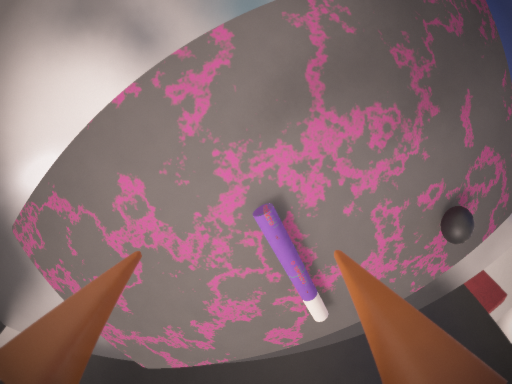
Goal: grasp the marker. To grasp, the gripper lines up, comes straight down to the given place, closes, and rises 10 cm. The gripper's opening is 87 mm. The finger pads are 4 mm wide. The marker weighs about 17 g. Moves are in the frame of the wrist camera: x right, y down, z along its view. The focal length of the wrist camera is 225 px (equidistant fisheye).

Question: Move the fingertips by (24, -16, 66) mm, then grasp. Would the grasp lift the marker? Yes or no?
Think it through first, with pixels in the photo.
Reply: Open fingertips: (214, 209) and (334, 206)
Their height above the table: 9 mm
Way in: clear.
The fingers overlap it by 7 mm from their tips.
They only catch its edge, so the first finger pushes it aside.
Answer: No
